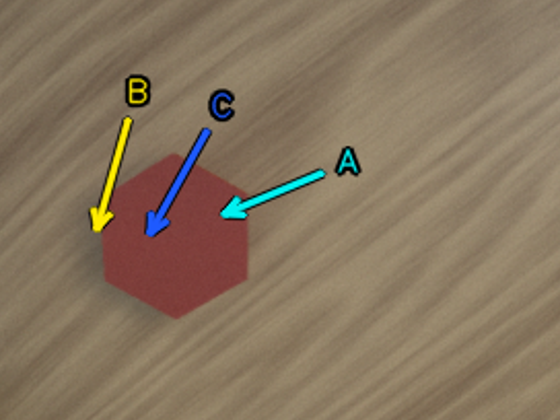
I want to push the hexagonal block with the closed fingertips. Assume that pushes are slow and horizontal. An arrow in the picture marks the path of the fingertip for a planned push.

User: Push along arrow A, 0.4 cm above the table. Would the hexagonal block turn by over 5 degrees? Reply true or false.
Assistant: false
